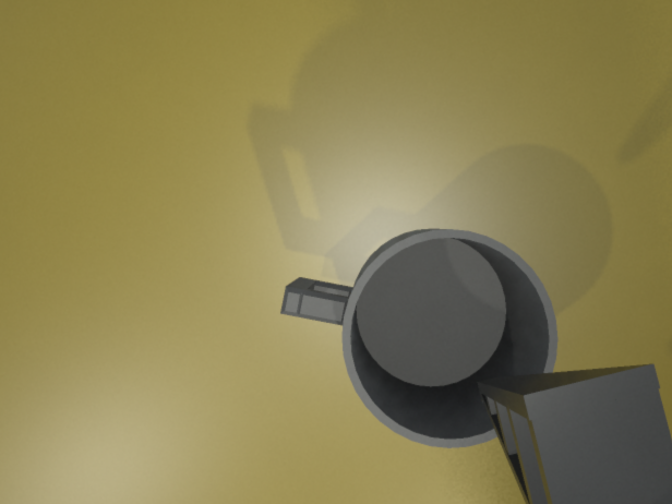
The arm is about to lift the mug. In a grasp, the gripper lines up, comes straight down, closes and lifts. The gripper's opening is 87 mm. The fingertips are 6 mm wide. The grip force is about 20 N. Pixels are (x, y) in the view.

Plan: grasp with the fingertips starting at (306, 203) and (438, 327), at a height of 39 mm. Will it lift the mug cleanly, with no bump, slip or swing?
Yes
